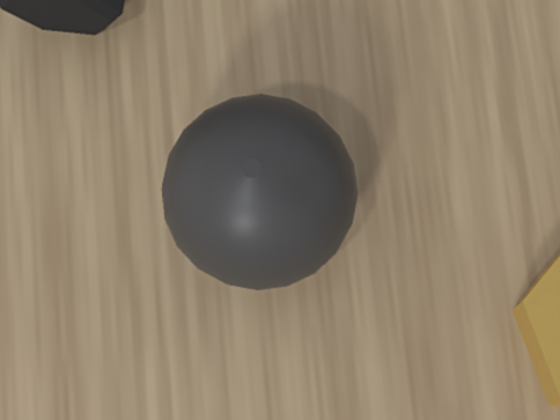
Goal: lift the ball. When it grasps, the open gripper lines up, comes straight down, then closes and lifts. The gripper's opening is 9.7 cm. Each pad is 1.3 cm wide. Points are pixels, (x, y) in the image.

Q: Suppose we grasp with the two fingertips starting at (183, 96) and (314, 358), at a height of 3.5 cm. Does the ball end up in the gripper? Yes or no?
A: Yes
